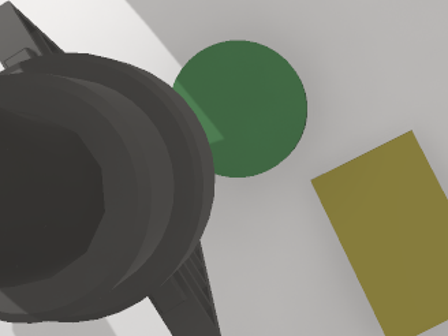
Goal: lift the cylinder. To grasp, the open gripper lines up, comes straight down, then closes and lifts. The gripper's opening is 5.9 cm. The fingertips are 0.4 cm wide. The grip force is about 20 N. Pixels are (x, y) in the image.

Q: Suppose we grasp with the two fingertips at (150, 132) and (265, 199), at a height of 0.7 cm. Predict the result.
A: It slips out as the fingers close.
